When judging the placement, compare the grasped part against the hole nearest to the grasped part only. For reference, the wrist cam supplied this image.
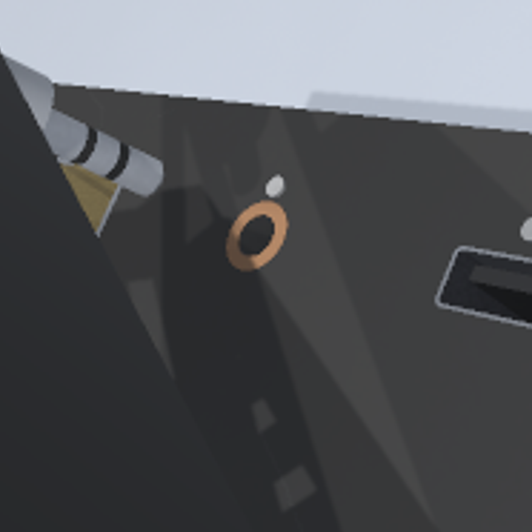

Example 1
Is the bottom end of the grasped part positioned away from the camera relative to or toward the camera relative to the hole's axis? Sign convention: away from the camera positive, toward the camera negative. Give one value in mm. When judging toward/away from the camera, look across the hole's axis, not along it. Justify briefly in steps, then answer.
Tip at x=155, y=180, hole at x=256, y=235
Gap along the axis ≈ 11.5 mm
Pushed straight in, it lands at x=239, y=237
Its miss has a component of 13.4 px away from the camera
Scale that way ≈ 7.35 px/mm
Offset = 13.4 / 7.35 = 1.8 mm
Answer: +1.8
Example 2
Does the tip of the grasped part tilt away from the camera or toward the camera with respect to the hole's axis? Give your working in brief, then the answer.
Tip at x=155, y=180
10 mm back along its center line: x=63, y=136
If it were straight, that would be at x=76, y=127
The difference has a component of 7.1 px away from the camera
At about 6.41 px/mm, that's 7.1 / 6.41 = 1.1 mm
Its tail end leans asin(1.1 / 10) = 6° that way, so its tip points toward the camera
Answer: Toward
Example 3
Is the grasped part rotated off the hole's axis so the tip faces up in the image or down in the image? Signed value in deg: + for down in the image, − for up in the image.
-7
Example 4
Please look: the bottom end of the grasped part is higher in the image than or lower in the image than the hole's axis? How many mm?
Lower, 1.0 mm
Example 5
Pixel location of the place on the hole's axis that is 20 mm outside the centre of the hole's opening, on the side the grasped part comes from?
x=104, y=133
